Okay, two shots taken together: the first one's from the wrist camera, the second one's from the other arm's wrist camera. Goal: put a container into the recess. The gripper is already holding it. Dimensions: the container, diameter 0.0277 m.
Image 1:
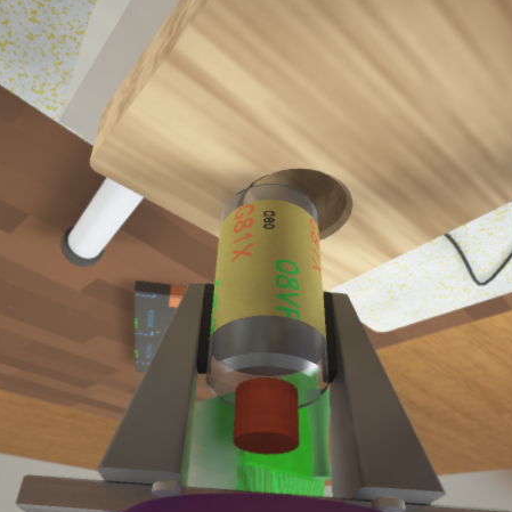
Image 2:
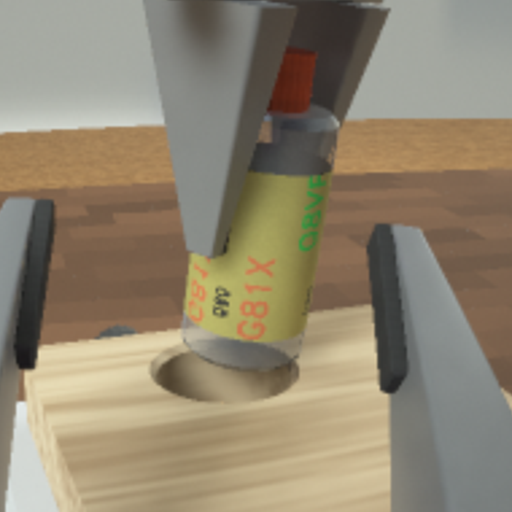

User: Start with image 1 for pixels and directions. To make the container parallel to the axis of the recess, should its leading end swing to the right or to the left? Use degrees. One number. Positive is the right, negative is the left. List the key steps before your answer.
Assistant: Leading end at (269, 217)
50 mm back along its center line: (266, 368)
If it were straight, that would be at (269, 378)
The difference has a component of 1.9 px to the left
At about 4.24 px/mm, that's 1.9 / 4.24 = 0.4 mm
Its tail end leans asin(0.4 / 50) = 0° that way
Answer: 0

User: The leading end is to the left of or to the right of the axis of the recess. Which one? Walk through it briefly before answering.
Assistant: Leading end at (269, 217), recess at (293, 211)
Gap along the axis ≈ 2.4 mm
Pushed straight in, it lands at (268, 210)
Its miss has a component of 24.9 px to the left
Scale that way ≈ 3.43 px/mm
Offset = 24.9 / 3.43 = 7.3 mm
Answer: left

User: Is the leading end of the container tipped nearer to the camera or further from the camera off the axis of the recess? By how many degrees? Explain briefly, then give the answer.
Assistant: Leading end at (269, 217)
50 mm back along its center line: (266, 368)
If it were straight, that would be at (269, 378)
The difference has a component of 8.9 px nearer to the camera
At about 1.56 px/mm, that's 8.9 / 1.56 = 5.7 mm
Its tail end leans asin(5.7 / 50) = 7° that way, so its leading end points further from the camera
Answer: further, 7°
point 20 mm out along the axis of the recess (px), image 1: (295, 267)
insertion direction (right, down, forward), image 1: [0.04, -0.88, 0.47]
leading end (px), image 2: (240, 347)
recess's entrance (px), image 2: (224, 368)
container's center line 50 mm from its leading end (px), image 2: (271, 133)
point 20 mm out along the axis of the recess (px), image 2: (226, 284)
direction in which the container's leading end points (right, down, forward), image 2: [-0.09, 0.92, 0.37]
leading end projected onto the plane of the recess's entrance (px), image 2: (240, 357)

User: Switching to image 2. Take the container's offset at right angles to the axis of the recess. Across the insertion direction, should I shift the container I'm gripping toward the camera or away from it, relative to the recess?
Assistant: I should shift it toward the camera.

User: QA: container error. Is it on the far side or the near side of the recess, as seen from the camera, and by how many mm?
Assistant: Far side, 6.5 mm

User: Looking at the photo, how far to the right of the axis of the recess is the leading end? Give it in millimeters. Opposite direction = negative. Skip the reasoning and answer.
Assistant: 3.4

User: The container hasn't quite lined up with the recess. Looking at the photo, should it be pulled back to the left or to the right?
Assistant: It should be pulled back to the left.
